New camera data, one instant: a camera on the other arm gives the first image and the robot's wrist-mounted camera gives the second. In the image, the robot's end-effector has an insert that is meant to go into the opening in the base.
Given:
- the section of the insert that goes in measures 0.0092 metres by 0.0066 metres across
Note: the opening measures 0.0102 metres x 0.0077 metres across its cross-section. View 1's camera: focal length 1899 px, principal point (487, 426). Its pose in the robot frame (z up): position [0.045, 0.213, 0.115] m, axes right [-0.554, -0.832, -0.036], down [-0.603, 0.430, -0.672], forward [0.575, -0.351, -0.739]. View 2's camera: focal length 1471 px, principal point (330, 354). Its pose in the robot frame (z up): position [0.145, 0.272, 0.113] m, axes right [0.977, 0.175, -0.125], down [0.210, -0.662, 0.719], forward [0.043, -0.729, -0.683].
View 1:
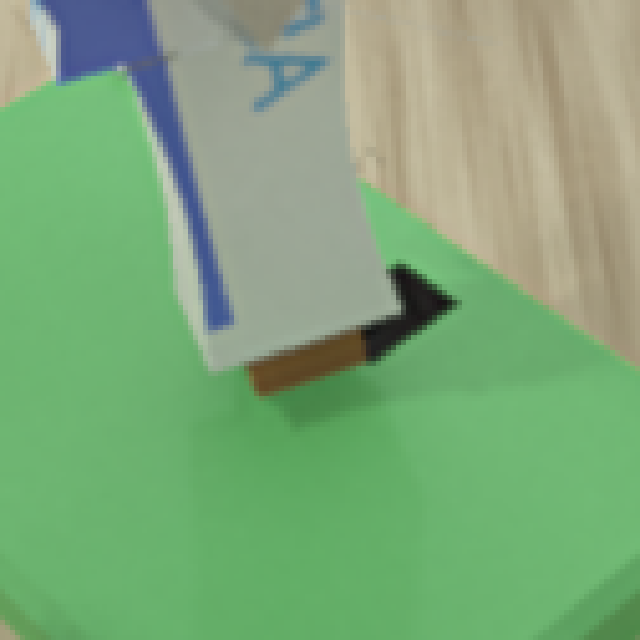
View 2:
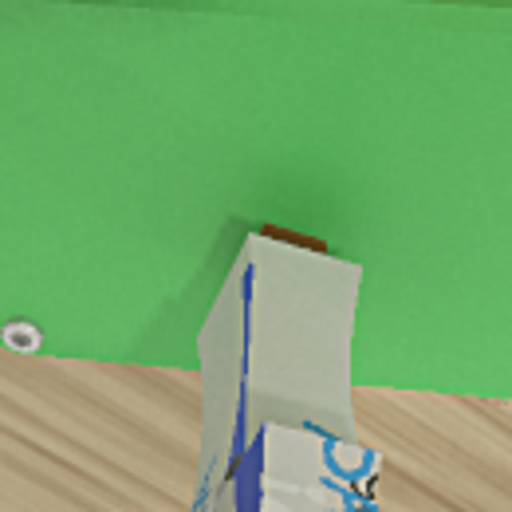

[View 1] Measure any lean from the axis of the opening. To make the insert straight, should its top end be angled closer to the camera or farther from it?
It should be angled closer to the camera.

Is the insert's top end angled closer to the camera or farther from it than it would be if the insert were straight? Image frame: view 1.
It's angled farther from the camera.

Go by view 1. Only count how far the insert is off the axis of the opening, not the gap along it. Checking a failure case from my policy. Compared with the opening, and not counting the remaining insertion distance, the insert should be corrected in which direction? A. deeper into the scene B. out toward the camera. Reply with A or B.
A

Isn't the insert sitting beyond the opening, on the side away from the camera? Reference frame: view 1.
No

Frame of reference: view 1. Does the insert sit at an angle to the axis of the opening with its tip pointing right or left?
right

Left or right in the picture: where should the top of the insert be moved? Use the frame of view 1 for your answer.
Right

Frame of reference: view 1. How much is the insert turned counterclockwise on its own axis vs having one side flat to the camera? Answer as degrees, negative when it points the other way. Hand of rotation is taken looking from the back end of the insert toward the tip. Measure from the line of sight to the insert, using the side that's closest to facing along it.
8

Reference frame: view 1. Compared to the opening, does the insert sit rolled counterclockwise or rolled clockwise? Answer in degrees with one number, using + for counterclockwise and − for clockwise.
-22

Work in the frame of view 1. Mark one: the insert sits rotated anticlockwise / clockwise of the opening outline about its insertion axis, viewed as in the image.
clockwise
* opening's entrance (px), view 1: (386, 311)
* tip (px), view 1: (300, 358)
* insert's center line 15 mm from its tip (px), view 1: (264, 207)
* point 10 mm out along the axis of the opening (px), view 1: (376, 221)
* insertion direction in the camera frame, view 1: [0.04, 0.67, 0.74]
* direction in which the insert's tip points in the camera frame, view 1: [0.12, 0.74, 0.67]
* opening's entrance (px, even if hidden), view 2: (278, 318)
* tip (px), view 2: (279, 261)
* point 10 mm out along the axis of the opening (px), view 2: (264, 387)
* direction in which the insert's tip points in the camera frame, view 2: [0.00, -0.73, 0.68]
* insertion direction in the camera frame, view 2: [0.12, -0.72, 0.68]
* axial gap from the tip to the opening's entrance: 0.7 mm
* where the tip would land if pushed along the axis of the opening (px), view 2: (280, 256)
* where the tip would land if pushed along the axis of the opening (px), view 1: (301, 364)
